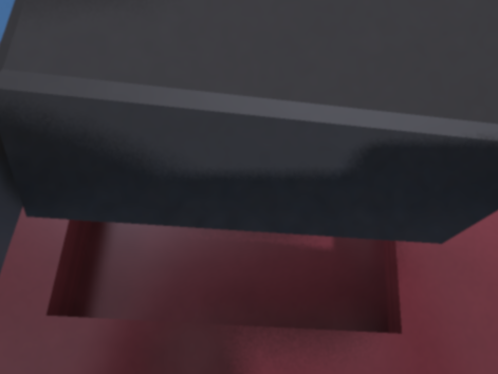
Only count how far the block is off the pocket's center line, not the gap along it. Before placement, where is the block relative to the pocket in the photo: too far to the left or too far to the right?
It's too far to the right.
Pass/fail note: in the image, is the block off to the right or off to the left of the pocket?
Off to the right
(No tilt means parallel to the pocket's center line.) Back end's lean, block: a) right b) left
a
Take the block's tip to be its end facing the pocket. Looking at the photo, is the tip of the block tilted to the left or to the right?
To the left.
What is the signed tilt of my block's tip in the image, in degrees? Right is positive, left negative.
-14°
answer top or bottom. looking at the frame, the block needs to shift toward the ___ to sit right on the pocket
bottom
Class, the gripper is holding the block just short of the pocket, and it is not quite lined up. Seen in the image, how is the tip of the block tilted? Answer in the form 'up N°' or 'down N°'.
down 3°
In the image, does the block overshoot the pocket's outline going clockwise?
No.
